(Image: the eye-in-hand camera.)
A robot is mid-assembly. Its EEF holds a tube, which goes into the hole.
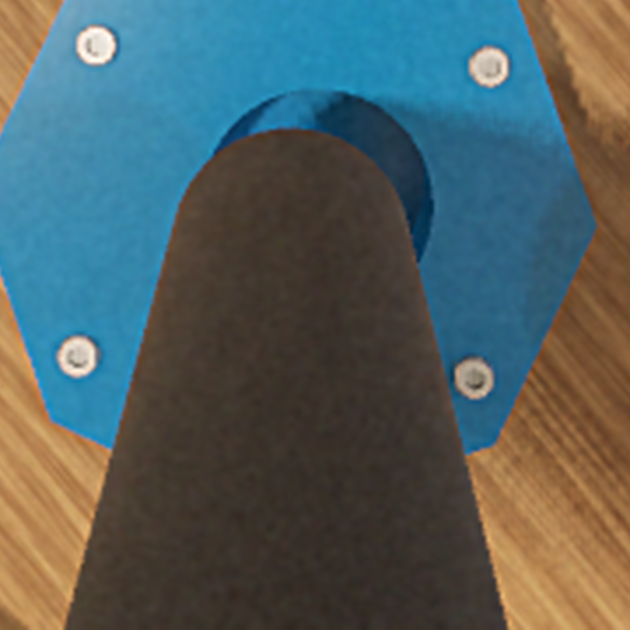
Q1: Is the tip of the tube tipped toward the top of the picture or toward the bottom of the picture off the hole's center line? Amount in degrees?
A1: Up, 2°
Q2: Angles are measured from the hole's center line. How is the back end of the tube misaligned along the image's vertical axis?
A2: Tilted down
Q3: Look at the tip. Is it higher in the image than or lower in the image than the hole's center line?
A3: Higher
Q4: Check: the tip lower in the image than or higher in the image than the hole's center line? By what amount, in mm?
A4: Higher, 1 mm
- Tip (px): (290, 247)
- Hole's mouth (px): (317, 205)
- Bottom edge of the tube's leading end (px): (290, 365)
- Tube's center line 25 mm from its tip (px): (289, 333)
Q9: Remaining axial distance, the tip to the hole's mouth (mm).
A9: Unclear from nearly end-on: probably 12 to 32 mm. A look from the side would help.
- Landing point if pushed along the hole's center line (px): (289, 195)
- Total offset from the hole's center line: 4 mm
